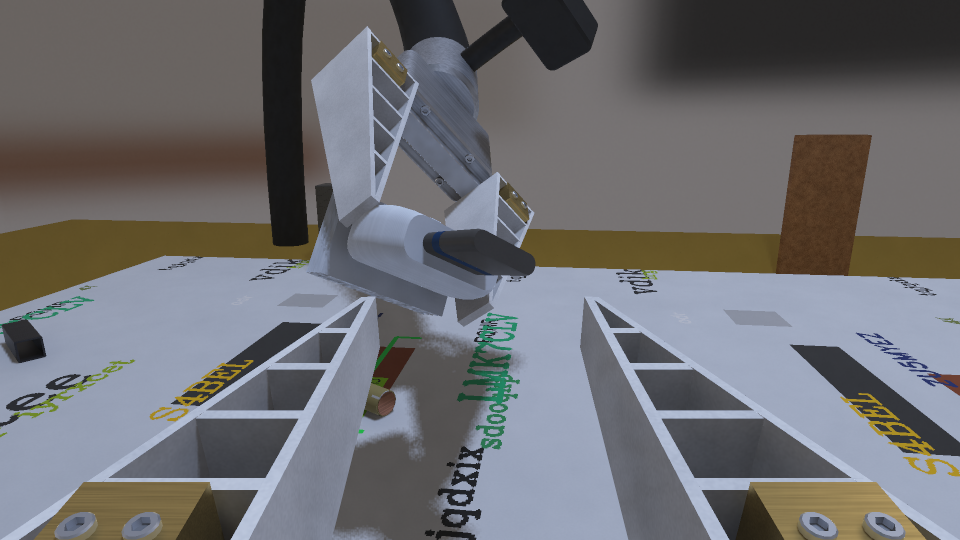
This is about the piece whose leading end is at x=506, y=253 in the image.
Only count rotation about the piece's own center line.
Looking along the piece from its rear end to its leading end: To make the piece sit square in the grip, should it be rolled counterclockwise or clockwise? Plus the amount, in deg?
counterclockwise, 18°
